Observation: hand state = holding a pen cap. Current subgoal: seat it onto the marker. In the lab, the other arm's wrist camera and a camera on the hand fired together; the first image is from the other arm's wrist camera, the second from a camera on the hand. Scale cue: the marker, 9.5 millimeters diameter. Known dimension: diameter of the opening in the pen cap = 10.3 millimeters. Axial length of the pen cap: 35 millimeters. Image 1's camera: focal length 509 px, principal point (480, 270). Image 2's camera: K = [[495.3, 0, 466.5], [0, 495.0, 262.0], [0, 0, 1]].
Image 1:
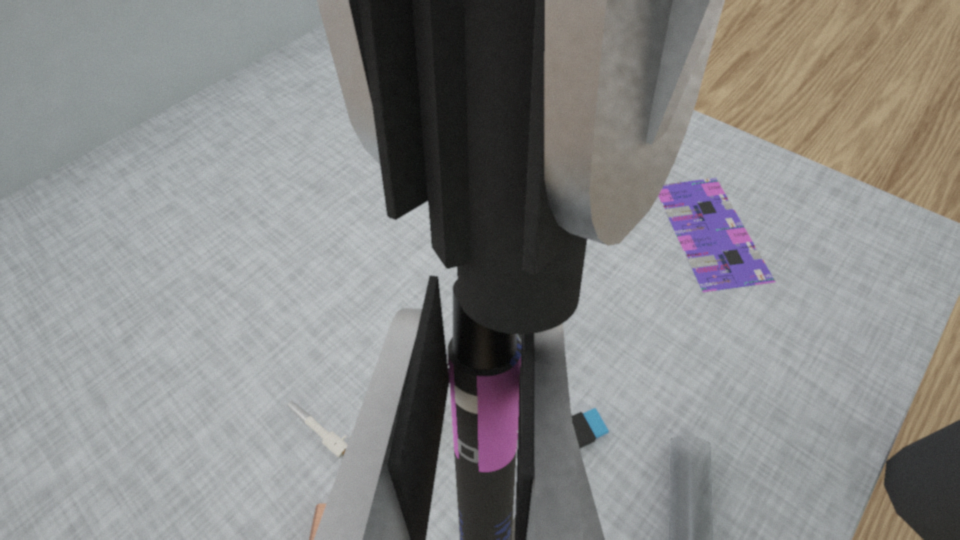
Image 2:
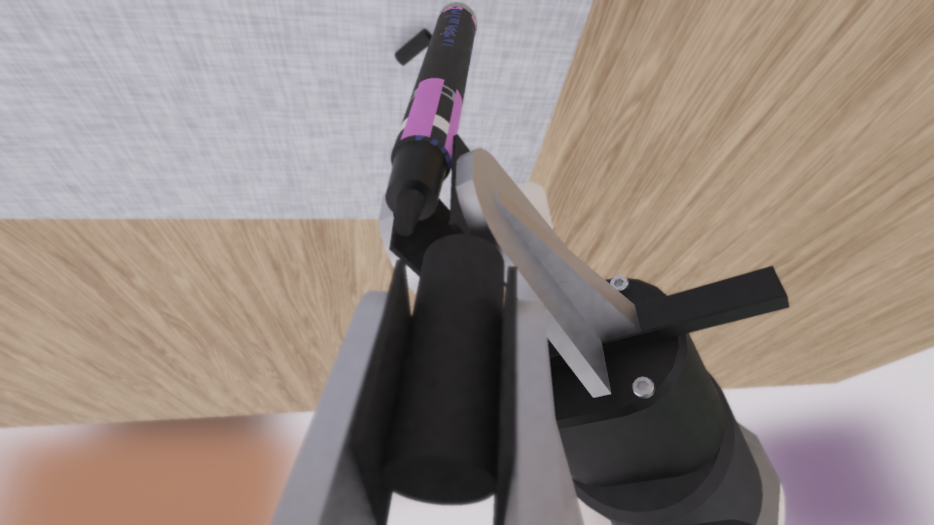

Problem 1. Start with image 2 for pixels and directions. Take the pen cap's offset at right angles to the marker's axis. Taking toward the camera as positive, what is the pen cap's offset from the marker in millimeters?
-4.9 mm
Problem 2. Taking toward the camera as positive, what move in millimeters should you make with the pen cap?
4.9 mm
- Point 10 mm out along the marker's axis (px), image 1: (483, 170)
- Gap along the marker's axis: 0.1 mm
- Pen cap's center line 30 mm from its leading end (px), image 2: (443, 440)
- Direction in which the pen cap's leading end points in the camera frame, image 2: [0.08, -0.69, 0.72]
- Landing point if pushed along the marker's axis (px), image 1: (518, 296)
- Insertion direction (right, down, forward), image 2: [0.08, -0.69, 0.72]
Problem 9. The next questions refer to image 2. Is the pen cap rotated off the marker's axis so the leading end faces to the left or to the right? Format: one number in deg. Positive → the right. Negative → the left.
0
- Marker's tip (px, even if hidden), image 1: (483, 243)
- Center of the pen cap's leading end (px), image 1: (518, 294)
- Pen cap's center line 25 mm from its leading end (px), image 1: (528, 52)
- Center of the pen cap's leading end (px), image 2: (463, 263)
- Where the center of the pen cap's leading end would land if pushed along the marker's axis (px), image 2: (463, 263)
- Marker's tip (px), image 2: (403, 228)
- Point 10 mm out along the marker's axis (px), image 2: (391, 275)
